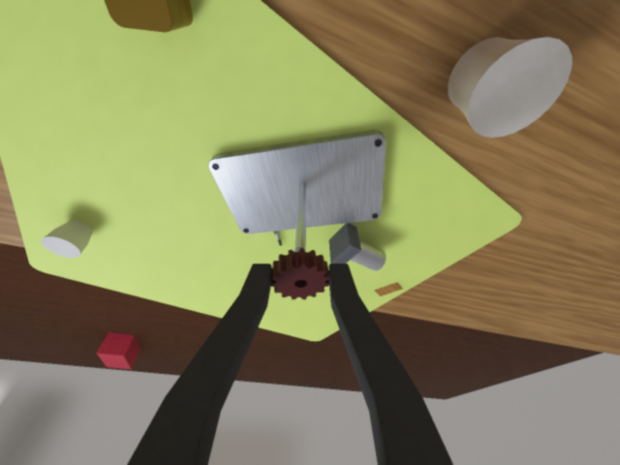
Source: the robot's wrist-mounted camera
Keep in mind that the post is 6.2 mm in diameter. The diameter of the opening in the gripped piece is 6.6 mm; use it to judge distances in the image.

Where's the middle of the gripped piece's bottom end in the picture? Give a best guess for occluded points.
x=299, y=267
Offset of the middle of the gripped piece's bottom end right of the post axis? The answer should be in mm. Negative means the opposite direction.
0.1
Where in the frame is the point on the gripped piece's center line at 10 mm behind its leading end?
x=300, y=283
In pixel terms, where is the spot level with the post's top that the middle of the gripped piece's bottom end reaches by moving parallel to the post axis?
x=300, y=250
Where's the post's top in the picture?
x=300, y=250
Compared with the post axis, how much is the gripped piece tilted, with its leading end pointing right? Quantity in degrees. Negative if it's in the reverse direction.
-4.6
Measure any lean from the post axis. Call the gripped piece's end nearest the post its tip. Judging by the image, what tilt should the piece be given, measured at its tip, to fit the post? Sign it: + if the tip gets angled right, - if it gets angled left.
4.6°
